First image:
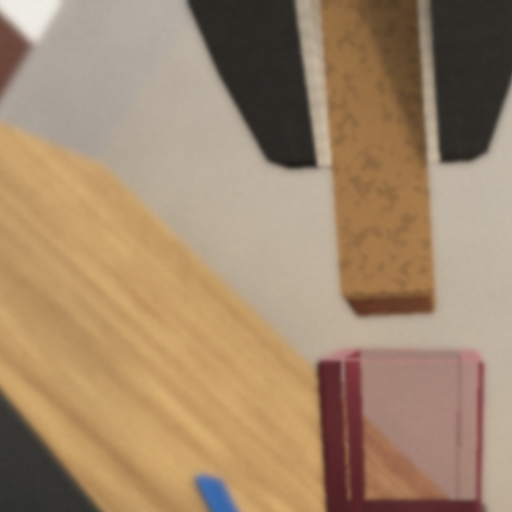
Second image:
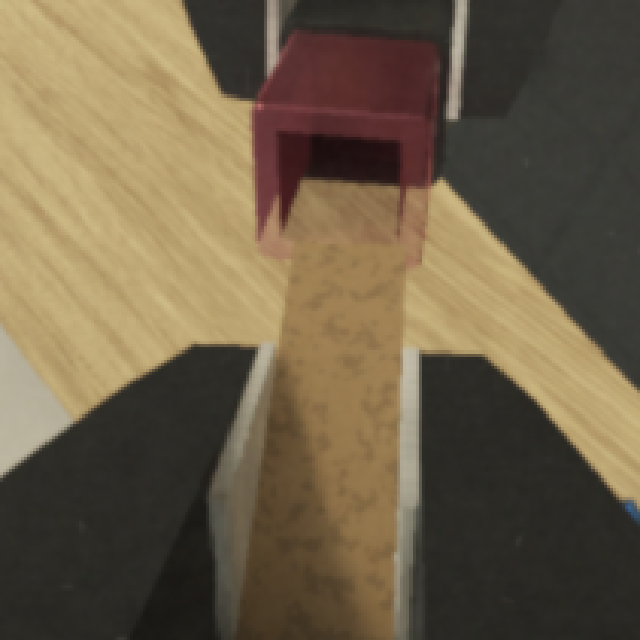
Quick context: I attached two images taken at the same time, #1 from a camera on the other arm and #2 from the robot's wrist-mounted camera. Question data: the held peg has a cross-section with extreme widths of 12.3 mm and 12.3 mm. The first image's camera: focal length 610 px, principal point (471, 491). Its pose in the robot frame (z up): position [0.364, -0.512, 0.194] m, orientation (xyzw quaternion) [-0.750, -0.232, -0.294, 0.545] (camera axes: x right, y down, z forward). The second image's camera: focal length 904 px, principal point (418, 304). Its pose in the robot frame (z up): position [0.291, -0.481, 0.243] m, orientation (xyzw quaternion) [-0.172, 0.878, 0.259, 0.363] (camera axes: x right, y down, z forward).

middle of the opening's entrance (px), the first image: (406, 354)
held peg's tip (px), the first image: (392, 307)
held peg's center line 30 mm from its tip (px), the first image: (378, 84)
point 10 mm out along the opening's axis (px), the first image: (404, 273)
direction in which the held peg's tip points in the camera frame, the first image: [0.05, 1.00, 0.07]
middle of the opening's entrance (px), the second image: (339, 192)
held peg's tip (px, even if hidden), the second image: (352, 277)
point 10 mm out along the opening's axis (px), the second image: (326, 237)
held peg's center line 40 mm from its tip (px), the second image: (322, 620)
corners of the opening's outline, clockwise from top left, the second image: (276, 130), (402, 141), (397, 249), (280, 239)
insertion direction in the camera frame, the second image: [0.07, -0.58, 0.81]
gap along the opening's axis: 5.8 mm
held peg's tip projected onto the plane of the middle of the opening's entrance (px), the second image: (358, 250)
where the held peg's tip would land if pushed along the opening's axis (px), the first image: (393, 349)
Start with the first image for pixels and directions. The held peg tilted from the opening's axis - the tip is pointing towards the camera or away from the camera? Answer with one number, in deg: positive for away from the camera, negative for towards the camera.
-13
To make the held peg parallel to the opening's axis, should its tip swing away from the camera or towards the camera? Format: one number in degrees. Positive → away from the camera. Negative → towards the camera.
+13
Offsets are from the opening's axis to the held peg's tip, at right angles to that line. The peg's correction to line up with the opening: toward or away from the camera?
Toward
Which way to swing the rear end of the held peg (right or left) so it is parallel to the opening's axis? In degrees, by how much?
right, 2 degrees
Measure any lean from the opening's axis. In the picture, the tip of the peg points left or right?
right
